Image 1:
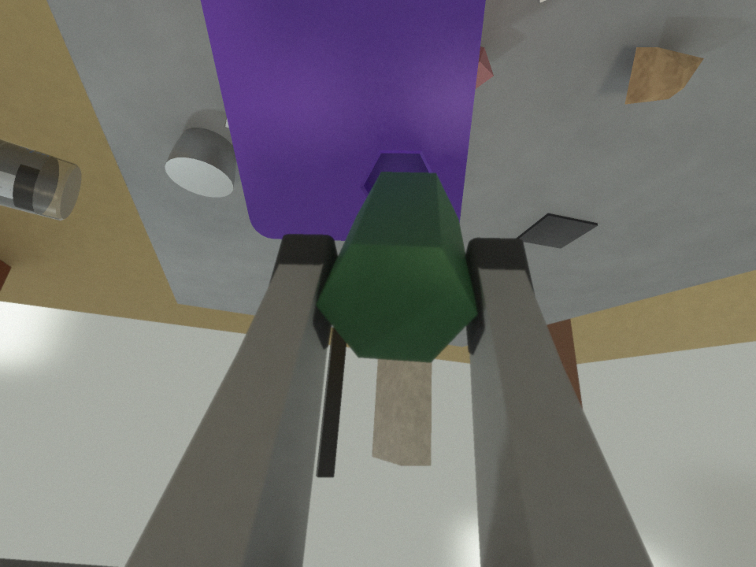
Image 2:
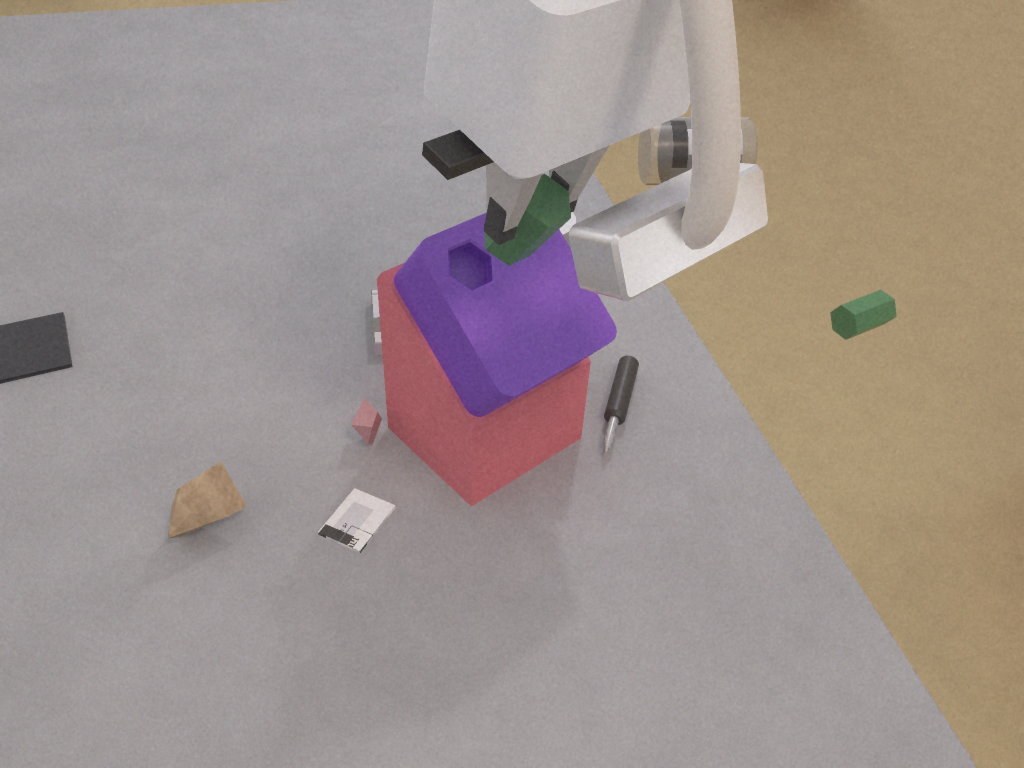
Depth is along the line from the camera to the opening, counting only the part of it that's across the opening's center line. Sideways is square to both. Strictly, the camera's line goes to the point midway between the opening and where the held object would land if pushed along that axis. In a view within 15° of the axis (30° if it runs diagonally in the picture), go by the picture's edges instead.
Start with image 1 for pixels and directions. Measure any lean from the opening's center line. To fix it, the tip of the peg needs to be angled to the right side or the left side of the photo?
It needs to be angled to the left side.
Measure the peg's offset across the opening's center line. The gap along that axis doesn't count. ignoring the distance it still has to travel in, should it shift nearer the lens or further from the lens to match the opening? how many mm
further from the lens, 4.5 mm
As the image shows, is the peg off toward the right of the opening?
Yes
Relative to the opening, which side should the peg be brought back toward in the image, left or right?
Left
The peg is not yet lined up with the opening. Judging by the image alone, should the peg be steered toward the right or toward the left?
Toward the left
